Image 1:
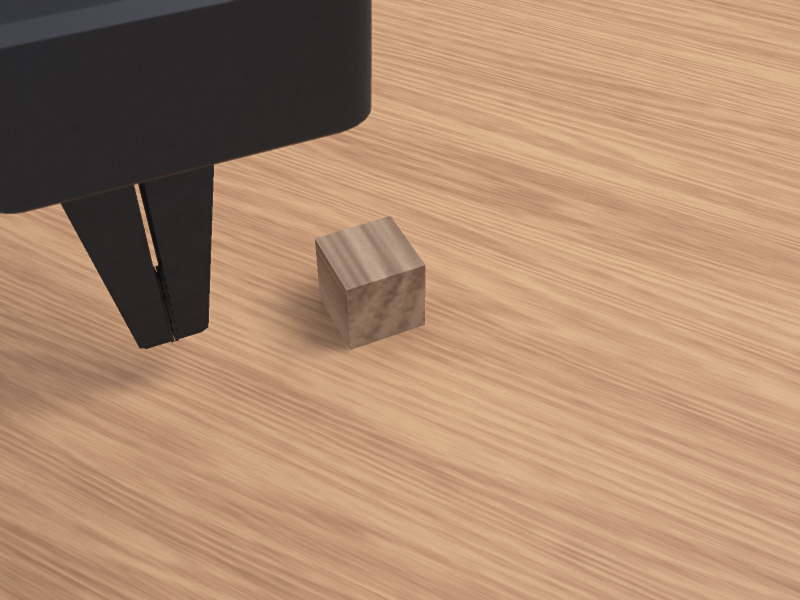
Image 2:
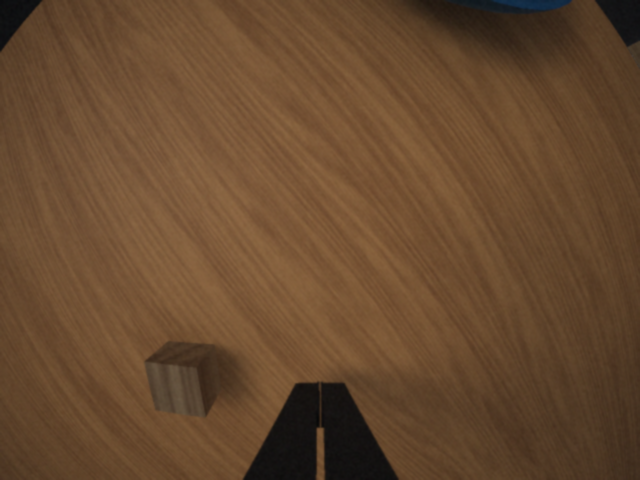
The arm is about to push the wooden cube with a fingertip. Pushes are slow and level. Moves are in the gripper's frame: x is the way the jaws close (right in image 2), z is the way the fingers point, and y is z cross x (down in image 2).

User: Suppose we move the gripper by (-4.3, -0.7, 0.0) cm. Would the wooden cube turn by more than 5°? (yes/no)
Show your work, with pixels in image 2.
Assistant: The push goes from (320, 387) to (195, 363).
In image 2, it goes mostly left.
The center of mass is at (185, 377). Projected to the push's height, it's at (180, 382).
The push's line passes above the center of mass.
Pushing left, above the center of mass, turns it counterclockwise.
Answer: yes
